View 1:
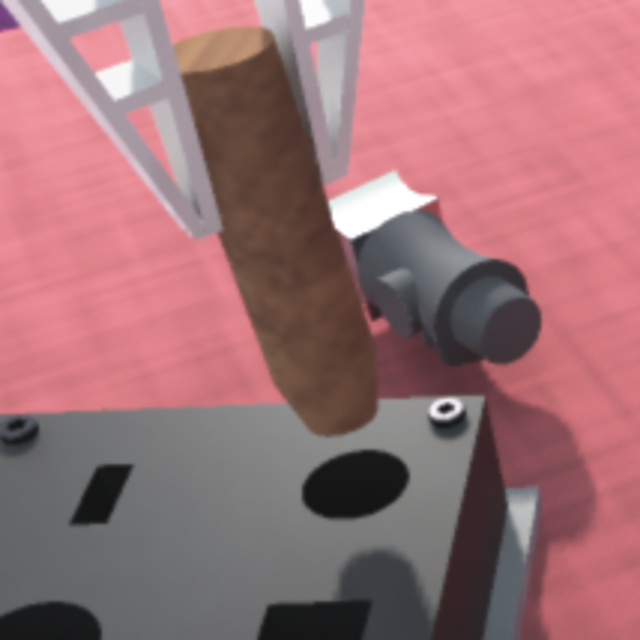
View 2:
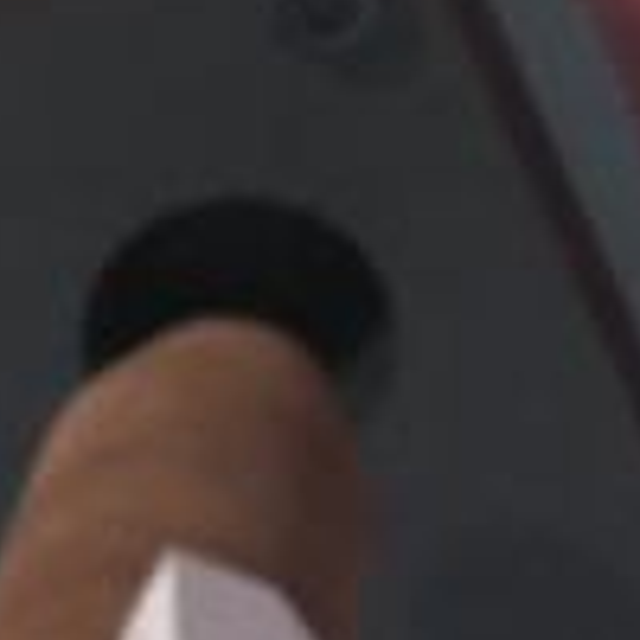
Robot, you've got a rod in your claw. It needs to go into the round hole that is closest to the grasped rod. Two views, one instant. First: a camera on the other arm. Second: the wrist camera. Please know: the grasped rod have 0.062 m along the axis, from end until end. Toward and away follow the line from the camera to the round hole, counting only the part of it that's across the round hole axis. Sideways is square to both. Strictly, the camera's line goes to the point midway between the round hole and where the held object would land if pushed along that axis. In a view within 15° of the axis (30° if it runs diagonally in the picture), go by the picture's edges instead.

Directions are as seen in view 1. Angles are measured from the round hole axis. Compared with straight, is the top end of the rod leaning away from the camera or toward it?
Away
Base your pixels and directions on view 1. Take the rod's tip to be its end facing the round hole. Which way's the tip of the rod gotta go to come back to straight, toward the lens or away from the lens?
Away
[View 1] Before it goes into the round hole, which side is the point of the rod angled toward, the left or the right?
It's angled toward the right.
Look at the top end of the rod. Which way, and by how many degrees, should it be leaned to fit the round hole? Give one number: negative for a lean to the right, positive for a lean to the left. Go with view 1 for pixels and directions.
-3°
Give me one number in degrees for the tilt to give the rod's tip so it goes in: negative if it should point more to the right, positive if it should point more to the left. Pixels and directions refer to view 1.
+3°
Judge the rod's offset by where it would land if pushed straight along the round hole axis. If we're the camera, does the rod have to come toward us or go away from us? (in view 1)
toward us
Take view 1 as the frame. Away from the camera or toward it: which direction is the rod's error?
Away from the camera.
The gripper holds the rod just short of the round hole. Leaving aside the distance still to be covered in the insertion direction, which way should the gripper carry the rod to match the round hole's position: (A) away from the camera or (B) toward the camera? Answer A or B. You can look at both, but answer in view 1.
B
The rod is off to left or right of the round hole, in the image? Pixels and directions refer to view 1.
Right
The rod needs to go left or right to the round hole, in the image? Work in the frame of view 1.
Left
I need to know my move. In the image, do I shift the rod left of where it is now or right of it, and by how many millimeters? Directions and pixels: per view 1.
Left of it, 0.9 mm
